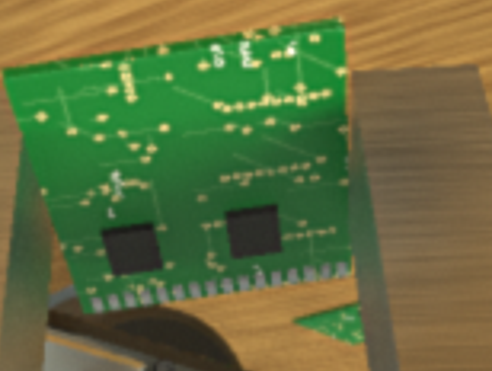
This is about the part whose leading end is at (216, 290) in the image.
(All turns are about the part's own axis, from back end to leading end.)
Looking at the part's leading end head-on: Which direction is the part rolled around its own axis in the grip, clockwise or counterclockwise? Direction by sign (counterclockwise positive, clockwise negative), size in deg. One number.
-4.7

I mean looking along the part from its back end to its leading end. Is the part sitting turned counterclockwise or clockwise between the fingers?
Counterclockwise

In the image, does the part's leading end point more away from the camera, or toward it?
Away

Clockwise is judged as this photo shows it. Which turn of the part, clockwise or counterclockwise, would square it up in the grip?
Clockwise
